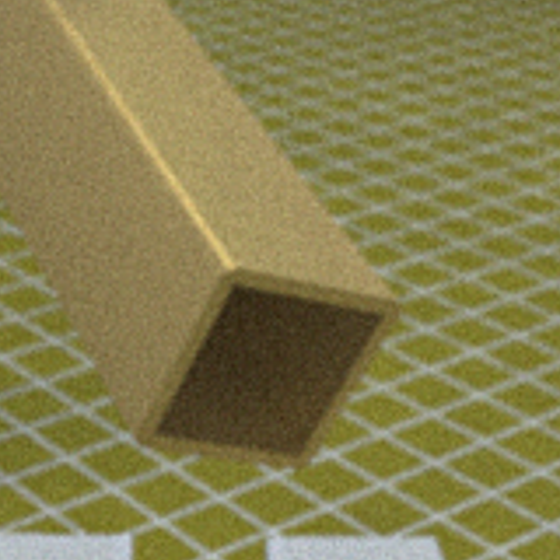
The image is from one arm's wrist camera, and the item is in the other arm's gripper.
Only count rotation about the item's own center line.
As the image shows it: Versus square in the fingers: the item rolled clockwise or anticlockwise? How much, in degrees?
clockwise, 21°
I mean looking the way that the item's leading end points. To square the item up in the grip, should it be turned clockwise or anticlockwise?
clockwise
